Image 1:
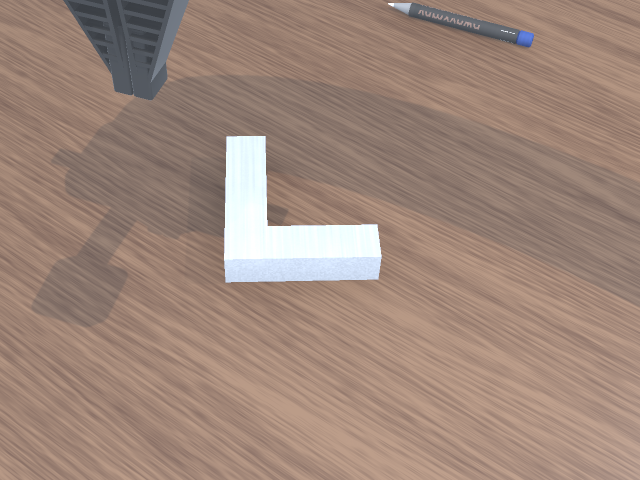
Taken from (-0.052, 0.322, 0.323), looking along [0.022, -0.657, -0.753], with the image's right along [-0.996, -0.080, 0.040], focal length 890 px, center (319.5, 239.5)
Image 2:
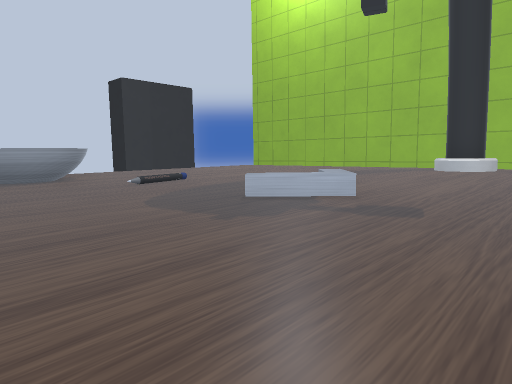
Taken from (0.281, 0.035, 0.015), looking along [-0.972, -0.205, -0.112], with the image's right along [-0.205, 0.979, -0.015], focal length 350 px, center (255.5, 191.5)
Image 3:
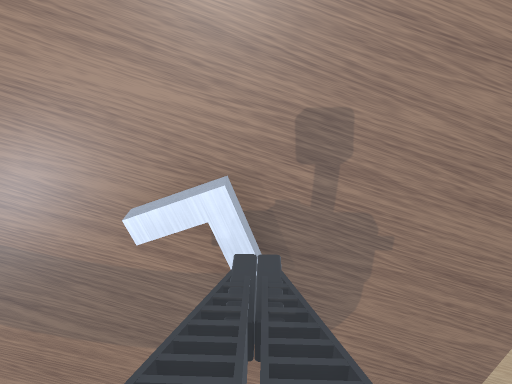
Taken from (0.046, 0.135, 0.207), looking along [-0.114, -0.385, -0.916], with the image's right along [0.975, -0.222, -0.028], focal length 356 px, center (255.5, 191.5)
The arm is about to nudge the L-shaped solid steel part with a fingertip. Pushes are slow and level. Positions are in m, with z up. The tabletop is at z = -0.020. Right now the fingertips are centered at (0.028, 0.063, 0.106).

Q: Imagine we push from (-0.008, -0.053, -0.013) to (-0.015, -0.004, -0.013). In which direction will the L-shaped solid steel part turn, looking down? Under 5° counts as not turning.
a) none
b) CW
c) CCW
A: a
